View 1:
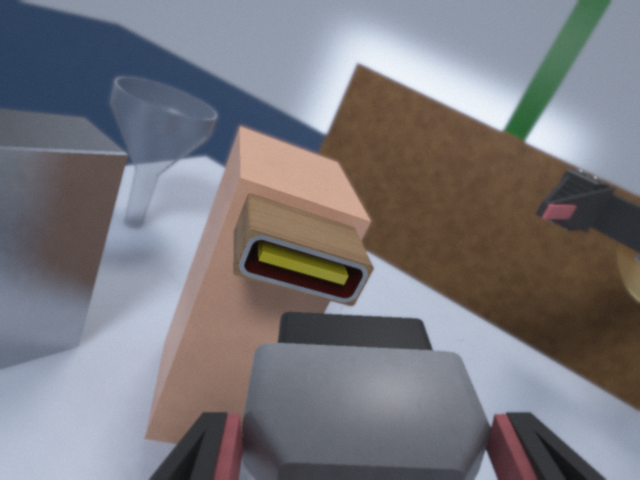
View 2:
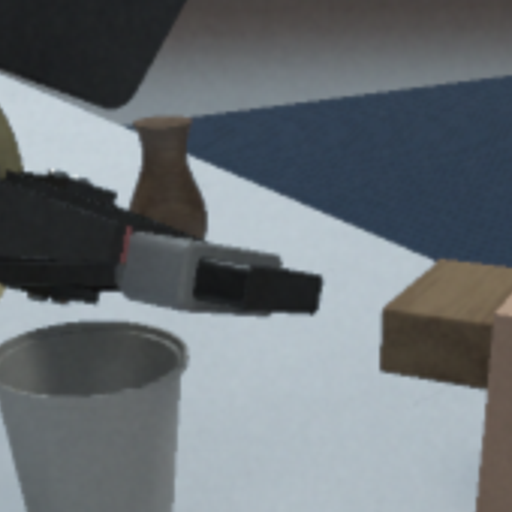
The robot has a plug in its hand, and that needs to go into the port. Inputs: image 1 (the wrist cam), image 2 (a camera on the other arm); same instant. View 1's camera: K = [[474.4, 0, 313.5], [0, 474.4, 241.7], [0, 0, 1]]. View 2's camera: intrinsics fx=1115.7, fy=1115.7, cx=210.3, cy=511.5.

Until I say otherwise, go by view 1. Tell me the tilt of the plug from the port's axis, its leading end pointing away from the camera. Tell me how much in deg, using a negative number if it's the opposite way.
4

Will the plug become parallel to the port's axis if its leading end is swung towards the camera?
yes

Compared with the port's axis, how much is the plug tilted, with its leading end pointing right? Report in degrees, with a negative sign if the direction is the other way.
7

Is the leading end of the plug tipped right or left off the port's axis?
right

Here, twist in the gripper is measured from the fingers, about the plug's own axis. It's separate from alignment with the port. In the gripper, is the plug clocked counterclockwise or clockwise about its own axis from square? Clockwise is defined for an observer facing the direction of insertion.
clockwise

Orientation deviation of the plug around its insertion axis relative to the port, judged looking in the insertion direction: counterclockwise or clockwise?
counterclockwise
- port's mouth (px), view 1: [305, 270]
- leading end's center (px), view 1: [351, 331]
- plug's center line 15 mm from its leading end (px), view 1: [358, 395]
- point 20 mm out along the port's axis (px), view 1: [319, 330]
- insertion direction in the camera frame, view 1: [-0.14, -0.47, 0.87]
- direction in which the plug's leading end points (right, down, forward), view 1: [0.00, -0.44, 0.90]
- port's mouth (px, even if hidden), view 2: [411, 313]
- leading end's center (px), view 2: [285, 292]
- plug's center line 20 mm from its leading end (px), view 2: [196, 274]
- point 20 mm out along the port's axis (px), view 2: [305, 297]
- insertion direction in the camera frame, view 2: [0.87, 0.22, -0.44]
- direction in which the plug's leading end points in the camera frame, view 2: [0.79, 0.27, -0.55]
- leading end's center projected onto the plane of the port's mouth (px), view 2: [402, 309]
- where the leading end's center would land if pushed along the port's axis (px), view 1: [330, 267]

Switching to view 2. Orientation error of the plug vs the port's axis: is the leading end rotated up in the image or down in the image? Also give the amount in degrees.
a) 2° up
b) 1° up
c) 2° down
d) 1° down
c

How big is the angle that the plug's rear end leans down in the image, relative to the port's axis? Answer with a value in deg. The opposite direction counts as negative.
-2
